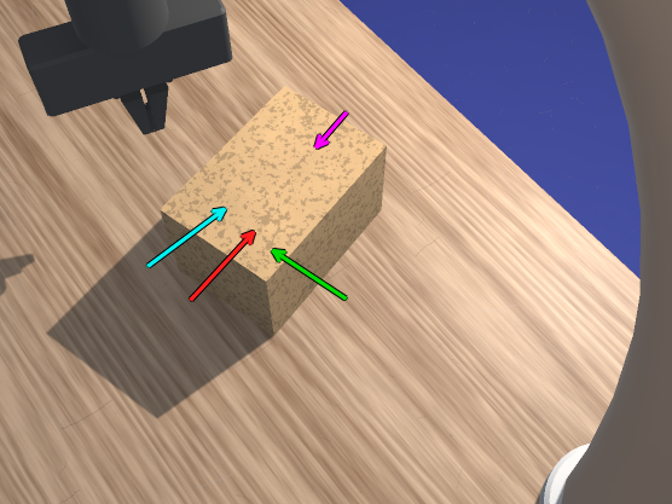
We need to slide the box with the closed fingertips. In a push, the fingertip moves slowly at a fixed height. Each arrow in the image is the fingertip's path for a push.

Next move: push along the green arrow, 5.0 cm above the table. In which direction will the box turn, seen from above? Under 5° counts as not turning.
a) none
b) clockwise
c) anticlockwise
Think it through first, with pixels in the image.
The push goes from (345, 298) to (273, 251).
In the image, it goes mostly left.
The center of mass is at (279, 209). Projected to the push's height, it's at (278, 203).
The push's line passes below the center of mass.
Pushing left, below the center of mass, turns it clockwise.
Answer: b
